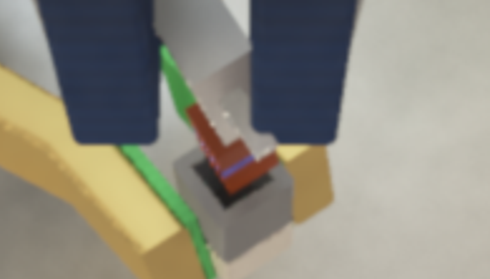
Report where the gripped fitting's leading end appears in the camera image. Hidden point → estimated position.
(240, 156)
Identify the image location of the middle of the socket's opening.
(232, 172)
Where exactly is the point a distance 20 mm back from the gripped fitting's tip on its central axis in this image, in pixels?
(222, 103)
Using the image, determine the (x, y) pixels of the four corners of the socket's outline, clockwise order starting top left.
(192, 166), (240, 136), (273, 178), (225, 209)
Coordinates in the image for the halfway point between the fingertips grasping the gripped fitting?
(205, 68)
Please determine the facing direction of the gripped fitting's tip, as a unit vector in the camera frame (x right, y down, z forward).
[0.12, 0.17, 0.98]
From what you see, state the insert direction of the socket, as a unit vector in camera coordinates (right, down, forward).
[0.04, 0.32, 0.95]
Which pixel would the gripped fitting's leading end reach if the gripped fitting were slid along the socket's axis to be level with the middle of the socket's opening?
(241, 165)
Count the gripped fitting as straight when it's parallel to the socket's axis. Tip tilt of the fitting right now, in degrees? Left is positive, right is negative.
-5°
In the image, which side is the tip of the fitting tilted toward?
Right
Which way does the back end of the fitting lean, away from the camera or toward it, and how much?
Toward the camera, 8 degrees.
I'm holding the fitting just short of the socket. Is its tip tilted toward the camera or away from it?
Away from the camera.
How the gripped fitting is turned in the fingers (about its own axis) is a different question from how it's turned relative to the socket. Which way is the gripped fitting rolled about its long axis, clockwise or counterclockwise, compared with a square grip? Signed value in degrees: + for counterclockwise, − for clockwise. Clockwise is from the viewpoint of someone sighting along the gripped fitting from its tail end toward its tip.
31
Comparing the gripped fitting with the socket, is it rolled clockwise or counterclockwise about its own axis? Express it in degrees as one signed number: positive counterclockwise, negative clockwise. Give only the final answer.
-4
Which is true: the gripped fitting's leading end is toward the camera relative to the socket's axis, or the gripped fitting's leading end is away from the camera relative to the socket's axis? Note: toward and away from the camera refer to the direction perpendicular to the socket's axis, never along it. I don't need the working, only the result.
away
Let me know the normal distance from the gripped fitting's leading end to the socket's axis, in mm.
2
